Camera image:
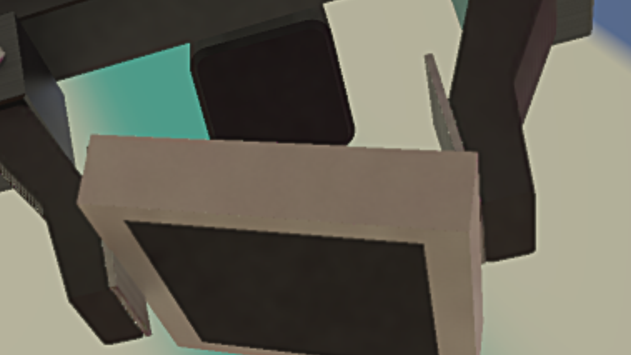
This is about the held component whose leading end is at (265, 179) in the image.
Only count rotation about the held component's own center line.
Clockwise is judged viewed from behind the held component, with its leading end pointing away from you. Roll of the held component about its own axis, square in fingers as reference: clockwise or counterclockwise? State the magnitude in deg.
Counterclockwise, 20°
